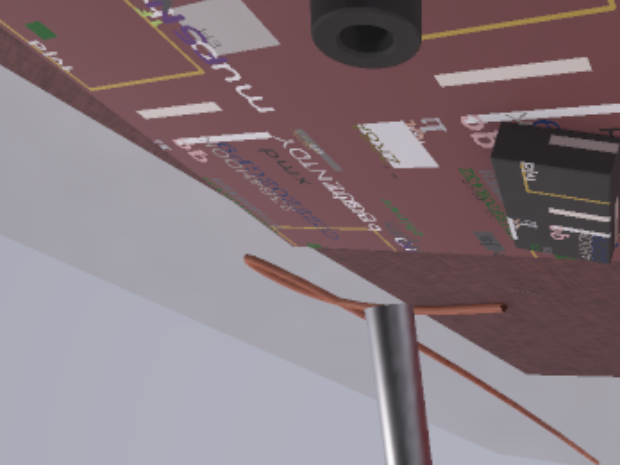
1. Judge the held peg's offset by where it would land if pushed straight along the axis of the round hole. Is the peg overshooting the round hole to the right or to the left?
right

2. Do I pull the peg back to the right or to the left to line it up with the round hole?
left

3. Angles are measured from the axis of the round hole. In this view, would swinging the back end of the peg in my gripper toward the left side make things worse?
No

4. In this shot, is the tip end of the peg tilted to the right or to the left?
It's tilted to the left.

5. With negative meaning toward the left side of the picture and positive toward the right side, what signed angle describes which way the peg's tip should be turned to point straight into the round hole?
+7°

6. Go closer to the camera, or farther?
Closer.

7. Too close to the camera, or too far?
Too far.

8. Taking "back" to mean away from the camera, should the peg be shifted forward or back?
forward
